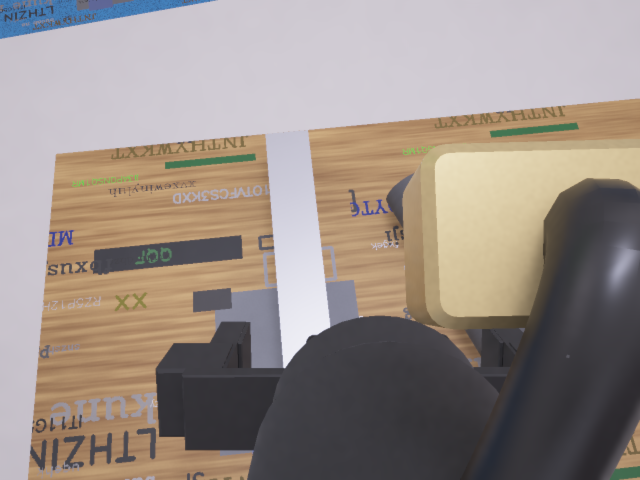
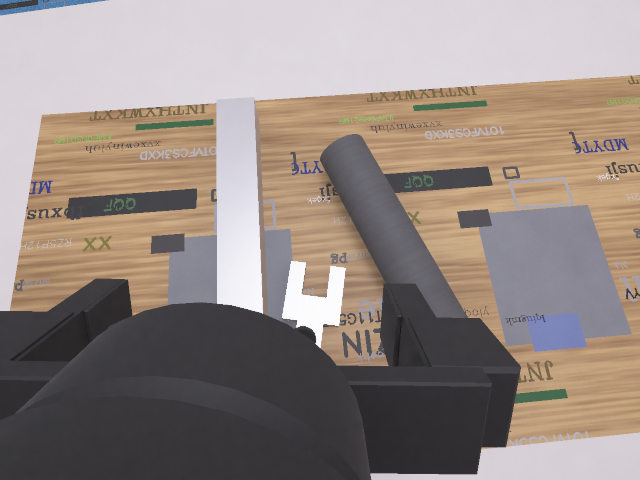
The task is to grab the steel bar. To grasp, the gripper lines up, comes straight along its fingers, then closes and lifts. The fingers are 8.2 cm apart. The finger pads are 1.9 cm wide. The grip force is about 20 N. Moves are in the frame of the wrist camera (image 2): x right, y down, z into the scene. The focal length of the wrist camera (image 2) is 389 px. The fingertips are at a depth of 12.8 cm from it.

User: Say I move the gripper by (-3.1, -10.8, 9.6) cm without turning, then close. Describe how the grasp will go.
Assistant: The fingers miss it, and close on air.

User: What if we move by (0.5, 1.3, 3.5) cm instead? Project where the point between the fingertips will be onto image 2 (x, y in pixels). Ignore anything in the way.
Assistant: (282, 325)

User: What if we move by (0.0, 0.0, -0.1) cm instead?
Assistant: (256, 309)

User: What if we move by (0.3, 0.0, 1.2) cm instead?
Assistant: (269, 302)

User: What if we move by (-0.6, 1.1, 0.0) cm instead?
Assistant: (237, 340)
